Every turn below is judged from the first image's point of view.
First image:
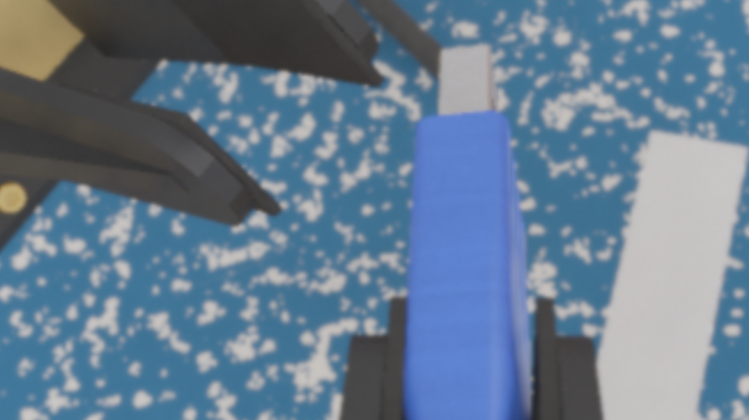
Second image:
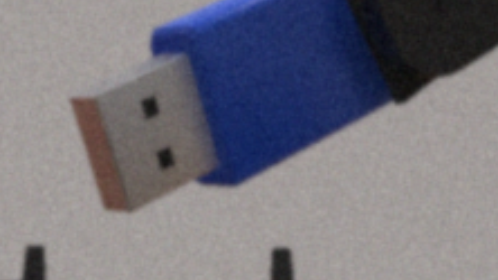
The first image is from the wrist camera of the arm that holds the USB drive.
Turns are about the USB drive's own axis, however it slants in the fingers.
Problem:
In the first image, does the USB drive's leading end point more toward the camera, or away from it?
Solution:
Away
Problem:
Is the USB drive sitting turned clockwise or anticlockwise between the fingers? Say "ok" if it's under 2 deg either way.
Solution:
Anticlockwise
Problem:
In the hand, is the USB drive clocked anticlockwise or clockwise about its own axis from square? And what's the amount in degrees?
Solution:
7.8 deg anticlockwise
